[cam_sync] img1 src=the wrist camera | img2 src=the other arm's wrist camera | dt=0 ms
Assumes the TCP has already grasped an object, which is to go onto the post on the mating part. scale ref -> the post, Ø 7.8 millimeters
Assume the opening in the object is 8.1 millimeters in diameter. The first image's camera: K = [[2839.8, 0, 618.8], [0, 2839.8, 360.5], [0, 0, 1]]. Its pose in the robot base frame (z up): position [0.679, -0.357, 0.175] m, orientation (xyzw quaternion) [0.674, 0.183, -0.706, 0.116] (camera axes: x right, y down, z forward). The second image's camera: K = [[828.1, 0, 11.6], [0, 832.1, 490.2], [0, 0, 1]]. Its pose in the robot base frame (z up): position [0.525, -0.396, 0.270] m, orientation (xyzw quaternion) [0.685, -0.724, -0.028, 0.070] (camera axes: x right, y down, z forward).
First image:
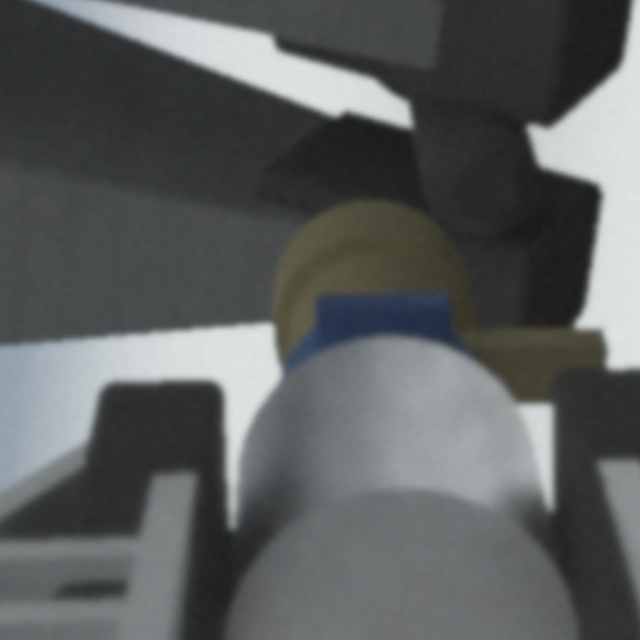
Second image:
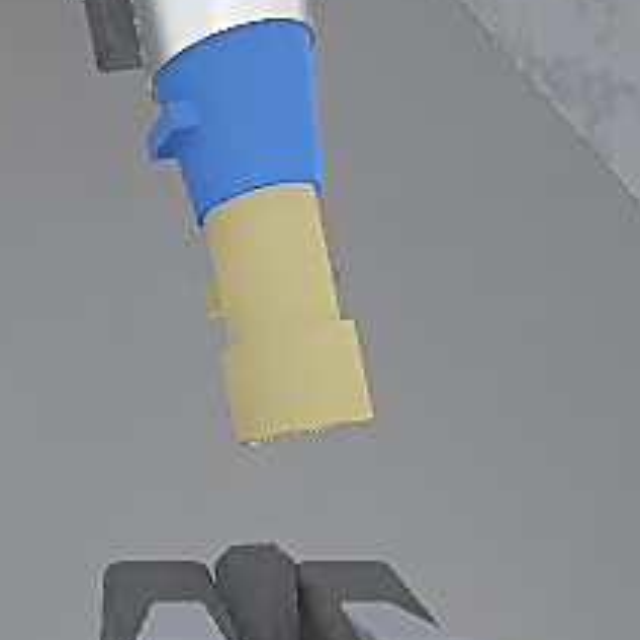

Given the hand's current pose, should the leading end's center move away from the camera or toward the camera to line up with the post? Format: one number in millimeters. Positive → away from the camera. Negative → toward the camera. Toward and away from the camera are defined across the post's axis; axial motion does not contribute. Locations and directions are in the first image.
-1.1
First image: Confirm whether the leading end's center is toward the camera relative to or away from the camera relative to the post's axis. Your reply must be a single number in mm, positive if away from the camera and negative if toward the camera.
1.1
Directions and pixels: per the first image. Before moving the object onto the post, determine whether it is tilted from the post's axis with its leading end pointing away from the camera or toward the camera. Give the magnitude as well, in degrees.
8° away
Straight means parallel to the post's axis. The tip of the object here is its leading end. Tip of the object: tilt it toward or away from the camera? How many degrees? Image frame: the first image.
Toward, 8°
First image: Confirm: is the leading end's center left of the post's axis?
Yes
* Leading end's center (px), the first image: (371, 293)
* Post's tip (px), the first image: (485, 191)
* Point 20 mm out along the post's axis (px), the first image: (518, 317)
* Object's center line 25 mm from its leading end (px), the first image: (382, 422)
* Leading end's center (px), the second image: (303, 432)
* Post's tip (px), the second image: (251, 544)
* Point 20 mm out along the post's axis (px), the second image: (236, 348)
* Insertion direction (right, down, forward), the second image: [0.06, 1.00, -0.06]
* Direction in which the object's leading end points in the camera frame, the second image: [0.19, 0.98, -0.01]
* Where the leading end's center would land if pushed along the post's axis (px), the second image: (313, 542)
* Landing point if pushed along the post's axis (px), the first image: (362, 230)
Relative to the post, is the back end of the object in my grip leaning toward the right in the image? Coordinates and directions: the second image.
No
